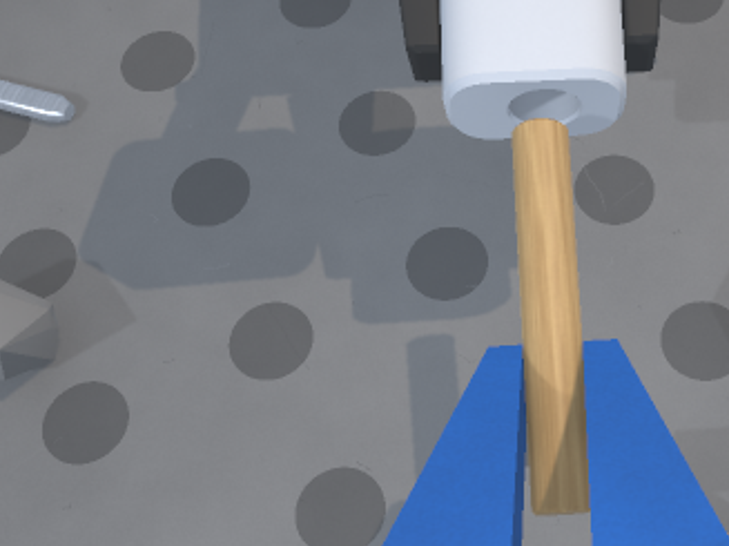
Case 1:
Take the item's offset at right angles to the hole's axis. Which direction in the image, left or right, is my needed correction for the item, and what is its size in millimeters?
Right, 1.1 mm
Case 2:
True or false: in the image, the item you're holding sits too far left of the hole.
True
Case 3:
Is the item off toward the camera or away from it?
toward
